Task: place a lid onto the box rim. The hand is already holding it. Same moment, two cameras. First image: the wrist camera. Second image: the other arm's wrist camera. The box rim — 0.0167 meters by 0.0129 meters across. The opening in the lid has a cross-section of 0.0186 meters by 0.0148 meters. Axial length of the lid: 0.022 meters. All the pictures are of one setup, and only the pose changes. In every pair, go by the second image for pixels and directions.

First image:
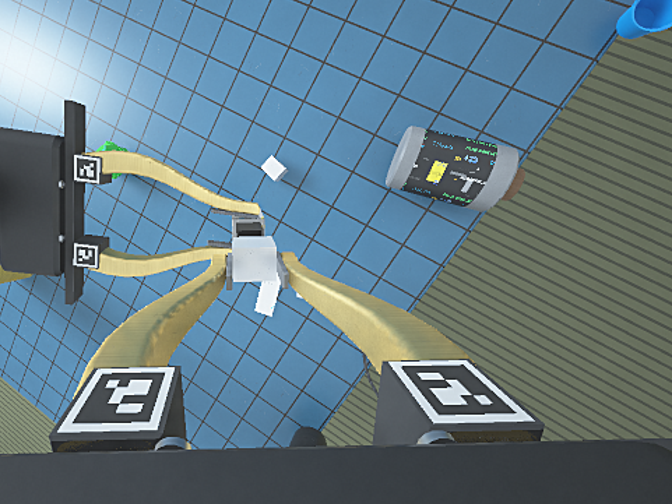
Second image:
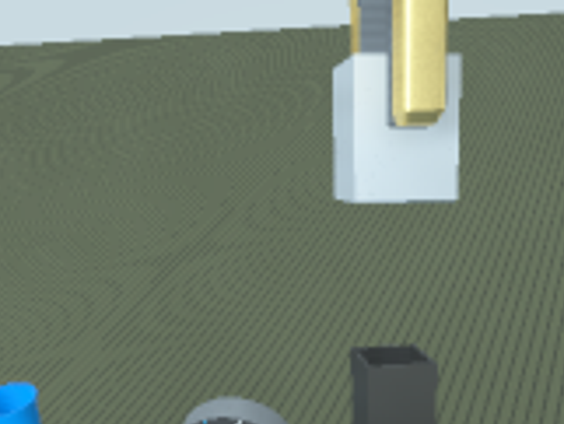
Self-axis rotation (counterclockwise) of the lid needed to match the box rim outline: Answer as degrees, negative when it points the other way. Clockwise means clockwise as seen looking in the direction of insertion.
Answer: 0
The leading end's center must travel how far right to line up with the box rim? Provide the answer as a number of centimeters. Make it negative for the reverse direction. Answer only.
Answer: 0.0
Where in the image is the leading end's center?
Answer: (392, 199)
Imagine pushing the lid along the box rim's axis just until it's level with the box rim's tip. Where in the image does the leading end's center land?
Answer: (392, 355)

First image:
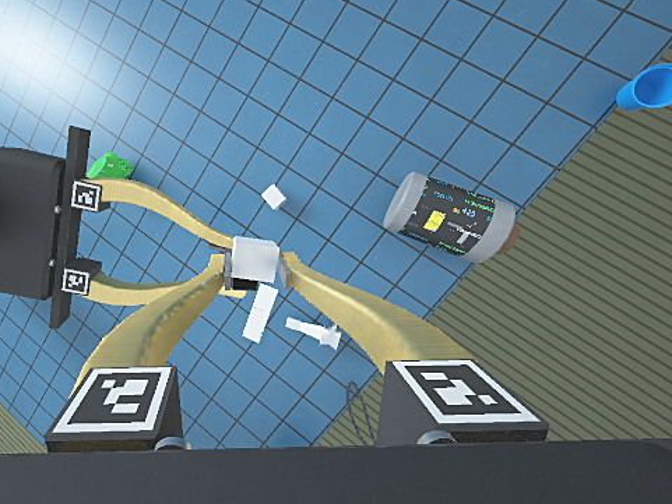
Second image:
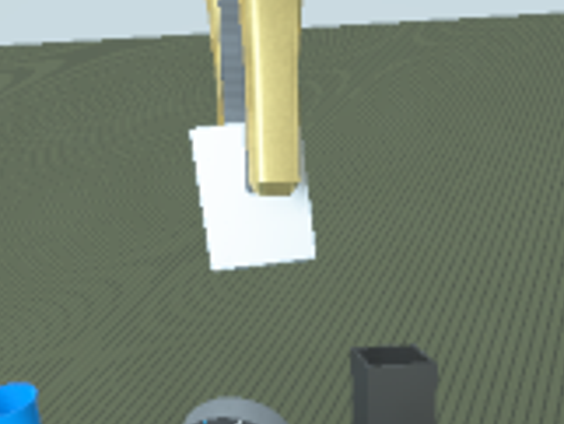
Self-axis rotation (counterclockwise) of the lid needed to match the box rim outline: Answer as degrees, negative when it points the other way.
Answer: +5
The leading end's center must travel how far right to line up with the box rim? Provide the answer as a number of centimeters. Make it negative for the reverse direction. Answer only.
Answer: +2.3
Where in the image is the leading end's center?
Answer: (265, 259)
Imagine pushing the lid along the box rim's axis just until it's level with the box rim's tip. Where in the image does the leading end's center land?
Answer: (270, 360)
